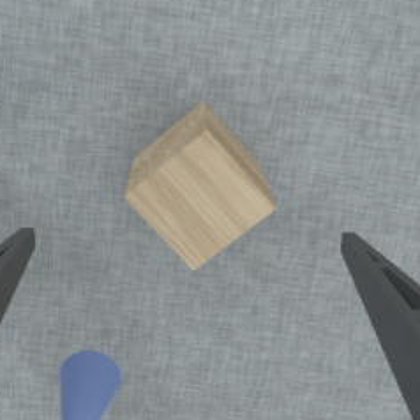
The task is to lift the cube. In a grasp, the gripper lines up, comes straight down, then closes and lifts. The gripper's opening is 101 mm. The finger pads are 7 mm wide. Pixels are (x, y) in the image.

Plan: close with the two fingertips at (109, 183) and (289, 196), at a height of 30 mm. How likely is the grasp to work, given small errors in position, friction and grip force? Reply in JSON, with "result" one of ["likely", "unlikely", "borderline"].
{"result": "likely"}
